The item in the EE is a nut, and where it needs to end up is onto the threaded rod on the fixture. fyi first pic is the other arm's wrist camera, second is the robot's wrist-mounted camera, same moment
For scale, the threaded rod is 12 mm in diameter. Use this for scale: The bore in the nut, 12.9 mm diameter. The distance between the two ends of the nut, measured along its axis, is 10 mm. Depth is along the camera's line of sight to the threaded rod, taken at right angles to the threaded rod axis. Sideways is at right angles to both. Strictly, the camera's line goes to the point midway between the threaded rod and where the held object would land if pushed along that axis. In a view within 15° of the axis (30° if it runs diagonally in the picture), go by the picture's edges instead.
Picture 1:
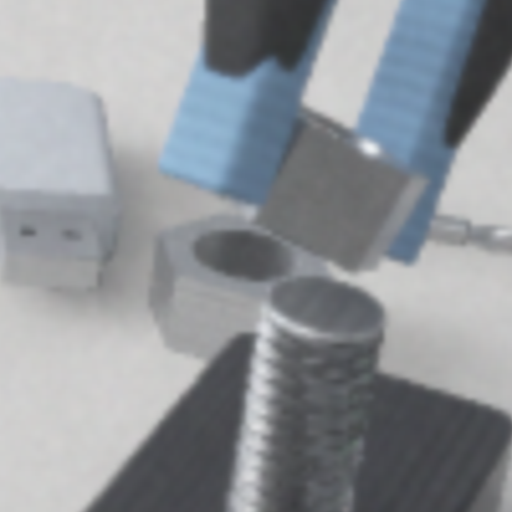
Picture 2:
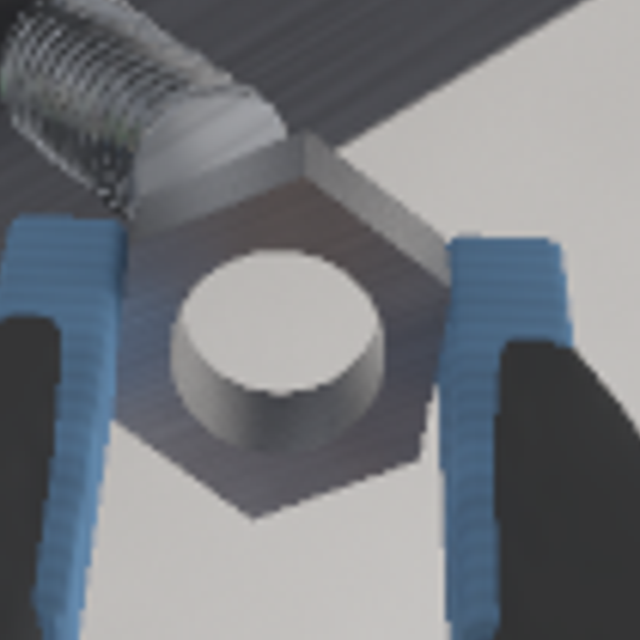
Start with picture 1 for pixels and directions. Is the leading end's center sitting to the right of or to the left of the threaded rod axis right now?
left
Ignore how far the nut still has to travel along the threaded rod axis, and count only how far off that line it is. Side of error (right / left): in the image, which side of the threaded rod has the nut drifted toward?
Left
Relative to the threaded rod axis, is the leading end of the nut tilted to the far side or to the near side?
near side
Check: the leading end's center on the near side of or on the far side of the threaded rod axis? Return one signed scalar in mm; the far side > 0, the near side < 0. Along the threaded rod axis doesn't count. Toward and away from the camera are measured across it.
2.3
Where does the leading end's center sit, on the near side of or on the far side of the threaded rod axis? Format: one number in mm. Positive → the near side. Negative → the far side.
-2.3
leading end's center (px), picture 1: (275, 221)
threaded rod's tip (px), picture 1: (326, 305)
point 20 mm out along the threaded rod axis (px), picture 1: (362, 110)
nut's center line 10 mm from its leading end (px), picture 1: (330, 127)
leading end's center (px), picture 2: (280, 298)
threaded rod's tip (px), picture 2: (213, 177)
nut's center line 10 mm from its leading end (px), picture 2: (277, 353)
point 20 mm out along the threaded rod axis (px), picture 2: (361, 291)
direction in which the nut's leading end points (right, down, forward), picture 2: [0.06, -0.48, 0.88]
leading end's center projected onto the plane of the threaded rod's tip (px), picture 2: (236, 261)
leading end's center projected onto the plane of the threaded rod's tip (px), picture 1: (265, 282)
